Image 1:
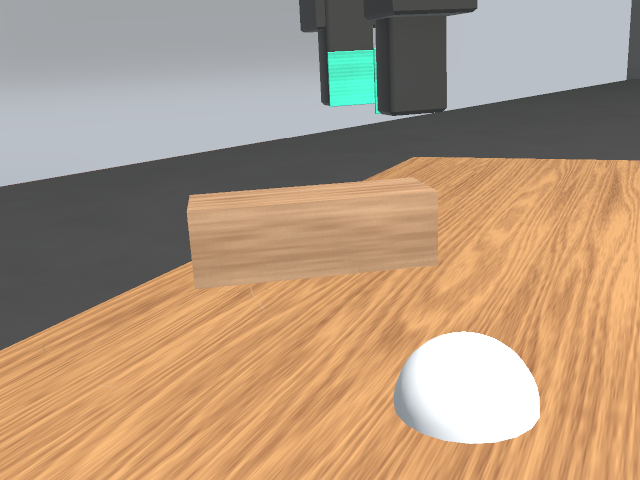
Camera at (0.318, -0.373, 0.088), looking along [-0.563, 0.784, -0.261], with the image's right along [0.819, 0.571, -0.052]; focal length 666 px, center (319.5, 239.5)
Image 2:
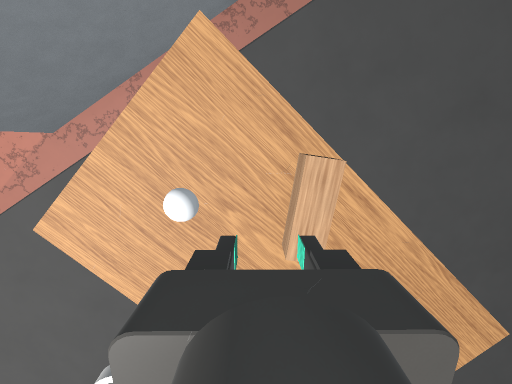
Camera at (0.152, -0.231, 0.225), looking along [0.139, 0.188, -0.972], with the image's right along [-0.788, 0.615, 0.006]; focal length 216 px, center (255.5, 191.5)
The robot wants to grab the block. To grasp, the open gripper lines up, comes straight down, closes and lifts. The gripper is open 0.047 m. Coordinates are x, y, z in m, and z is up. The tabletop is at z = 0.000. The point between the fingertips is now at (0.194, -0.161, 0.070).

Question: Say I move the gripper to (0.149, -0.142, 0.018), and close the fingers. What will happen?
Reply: It's held firmly, and lifts cleanly.
